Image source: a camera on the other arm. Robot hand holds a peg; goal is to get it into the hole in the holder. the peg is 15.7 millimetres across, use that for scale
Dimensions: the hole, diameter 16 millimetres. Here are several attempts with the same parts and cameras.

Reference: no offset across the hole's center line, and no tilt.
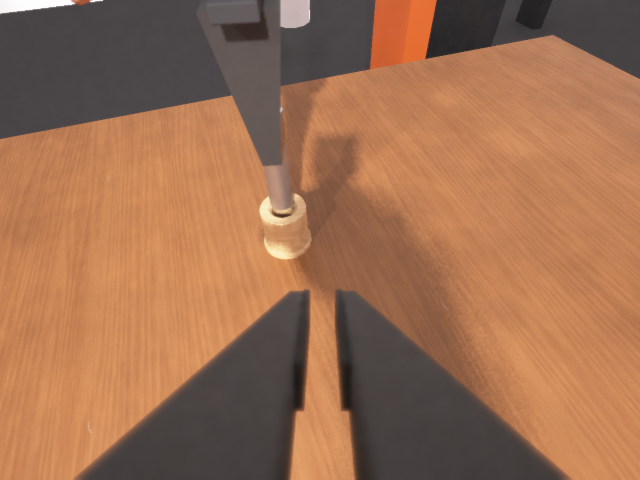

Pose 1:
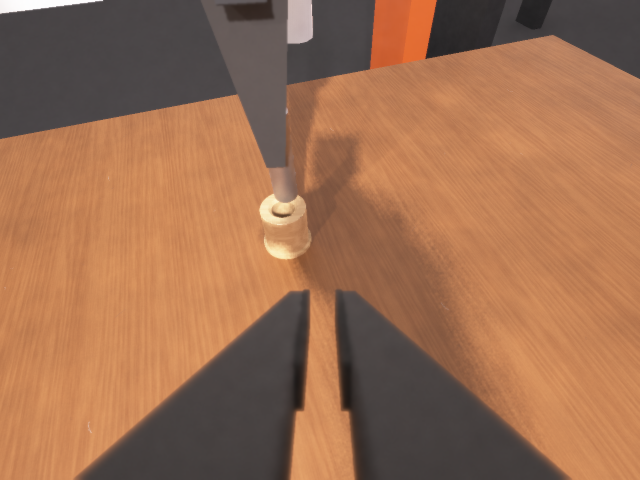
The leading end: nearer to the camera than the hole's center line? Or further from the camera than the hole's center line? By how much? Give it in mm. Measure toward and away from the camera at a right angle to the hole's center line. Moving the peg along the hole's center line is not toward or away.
Further, 4 mm
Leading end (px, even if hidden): [286, 195]
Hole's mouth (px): [282, 207]
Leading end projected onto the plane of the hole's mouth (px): [287, 202]
